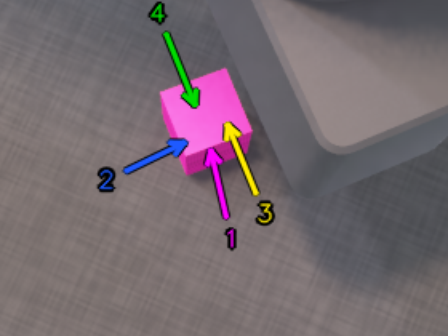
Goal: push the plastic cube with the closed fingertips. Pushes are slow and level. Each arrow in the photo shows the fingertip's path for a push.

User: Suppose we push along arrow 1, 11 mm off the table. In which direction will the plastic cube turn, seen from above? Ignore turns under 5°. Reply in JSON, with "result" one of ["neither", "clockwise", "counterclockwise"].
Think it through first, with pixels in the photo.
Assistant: The push goes from (226, 217) to (210, 150).
In the photo, it goes mostly up.
The center of mass is at (205, 124).
The push's line passes through the center of mass.
Pushing up, through the center of mass, slides it with almost no turn.
Answer: {"result": "neither"}
